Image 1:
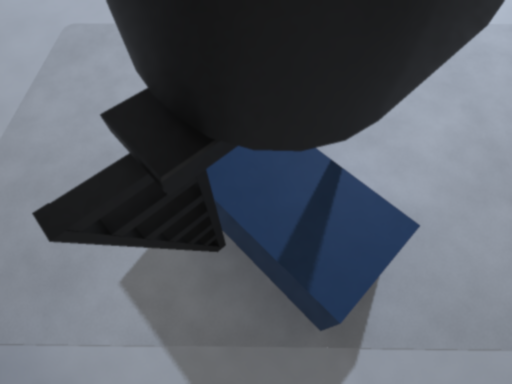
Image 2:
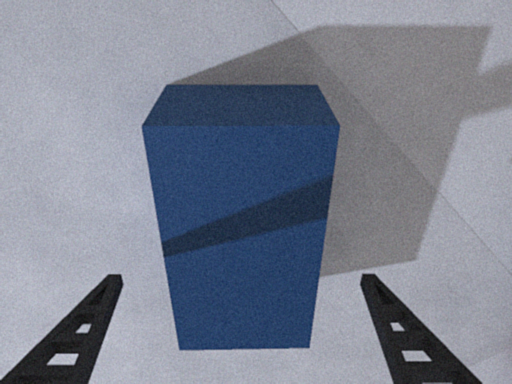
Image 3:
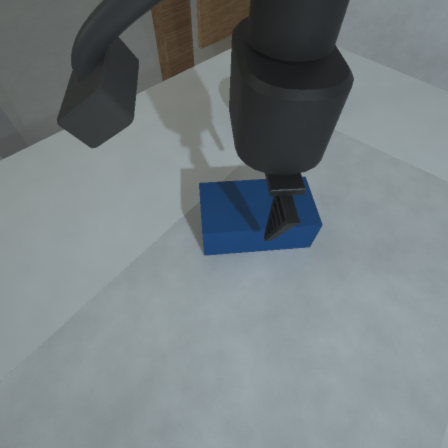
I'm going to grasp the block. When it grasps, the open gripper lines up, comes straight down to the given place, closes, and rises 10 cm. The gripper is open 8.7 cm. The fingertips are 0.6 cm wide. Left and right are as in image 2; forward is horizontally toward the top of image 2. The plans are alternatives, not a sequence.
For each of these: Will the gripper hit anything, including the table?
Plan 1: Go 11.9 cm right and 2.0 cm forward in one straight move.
No.
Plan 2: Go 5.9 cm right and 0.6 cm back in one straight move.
No.
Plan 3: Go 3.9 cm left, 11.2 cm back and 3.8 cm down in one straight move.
Yes.
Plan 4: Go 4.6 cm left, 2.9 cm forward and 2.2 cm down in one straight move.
Yes.
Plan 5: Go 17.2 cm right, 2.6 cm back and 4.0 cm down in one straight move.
Yes.
